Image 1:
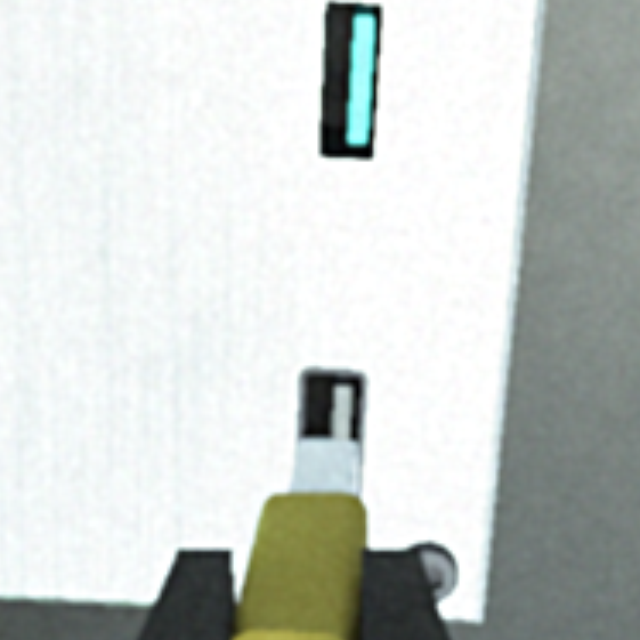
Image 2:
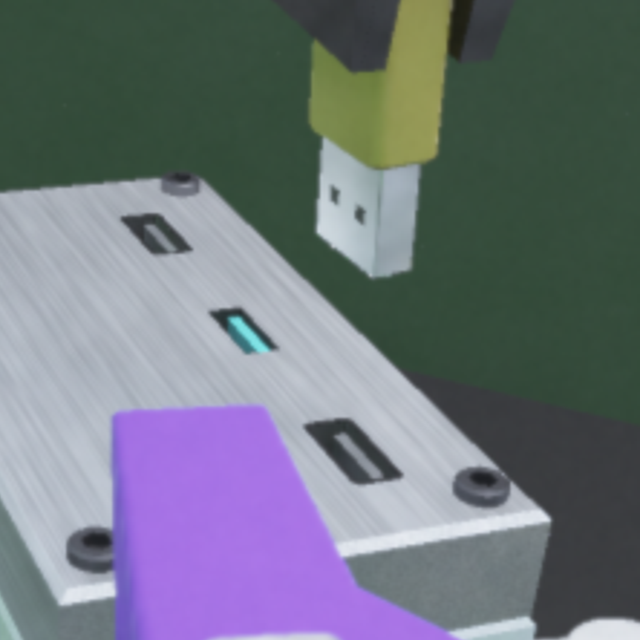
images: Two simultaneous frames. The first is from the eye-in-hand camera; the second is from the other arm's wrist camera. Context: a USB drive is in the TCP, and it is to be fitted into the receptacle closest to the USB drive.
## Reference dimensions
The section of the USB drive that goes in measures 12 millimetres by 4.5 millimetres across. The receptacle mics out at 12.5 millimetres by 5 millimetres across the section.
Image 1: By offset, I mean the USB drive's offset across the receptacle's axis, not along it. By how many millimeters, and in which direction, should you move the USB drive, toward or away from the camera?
3.2 mm away from the camera
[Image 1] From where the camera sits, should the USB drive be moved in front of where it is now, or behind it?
behind
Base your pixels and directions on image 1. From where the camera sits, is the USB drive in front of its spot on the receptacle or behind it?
in front
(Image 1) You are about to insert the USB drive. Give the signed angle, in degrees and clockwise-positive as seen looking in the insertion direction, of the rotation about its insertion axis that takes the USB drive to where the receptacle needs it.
+3.3°
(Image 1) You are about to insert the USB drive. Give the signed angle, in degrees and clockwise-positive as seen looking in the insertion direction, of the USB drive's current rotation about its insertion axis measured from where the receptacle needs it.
-3.3°
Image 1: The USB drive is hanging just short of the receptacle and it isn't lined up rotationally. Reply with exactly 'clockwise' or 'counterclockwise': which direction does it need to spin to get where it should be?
clockwise
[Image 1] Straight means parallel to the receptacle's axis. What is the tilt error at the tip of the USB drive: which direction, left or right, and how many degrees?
Right, 3.4°
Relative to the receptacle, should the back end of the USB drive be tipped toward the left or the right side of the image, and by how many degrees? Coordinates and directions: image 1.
Toward the right side, 3.4 degrees
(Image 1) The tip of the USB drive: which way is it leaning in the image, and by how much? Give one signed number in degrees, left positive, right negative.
-3.4°
